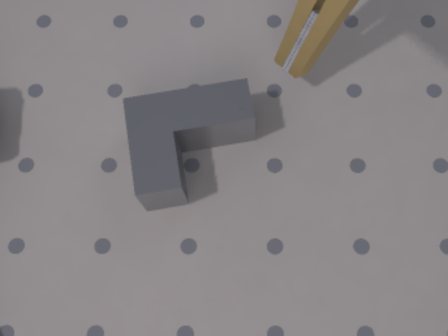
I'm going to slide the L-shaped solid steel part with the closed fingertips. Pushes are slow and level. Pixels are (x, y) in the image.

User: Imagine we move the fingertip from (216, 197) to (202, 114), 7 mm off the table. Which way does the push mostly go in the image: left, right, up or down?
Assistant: up

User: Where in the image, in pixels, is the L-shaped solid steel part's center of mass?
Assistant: (181, 136)

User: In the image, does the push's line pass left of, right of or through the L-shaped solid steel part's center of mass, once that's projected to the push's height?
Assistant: Right of it

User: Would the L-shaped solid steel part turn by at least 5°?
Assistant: Yes
